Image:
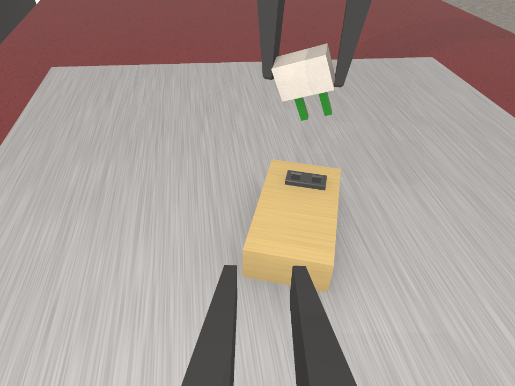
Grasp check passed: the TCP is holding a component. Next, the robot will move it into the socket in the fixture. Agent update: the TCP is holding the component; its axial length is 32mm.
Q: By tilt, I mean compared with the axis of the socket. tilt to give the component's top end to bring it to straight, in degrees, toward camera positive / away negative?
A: -4°
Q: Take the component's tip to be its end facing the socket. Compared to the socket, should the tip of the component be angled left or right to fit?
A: Left.
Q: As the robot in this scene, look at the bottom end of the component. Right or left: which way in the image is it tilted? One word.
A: right
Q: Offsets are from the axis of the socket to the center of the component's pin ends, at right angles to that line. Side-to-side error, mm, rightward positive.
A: 0.9 mm
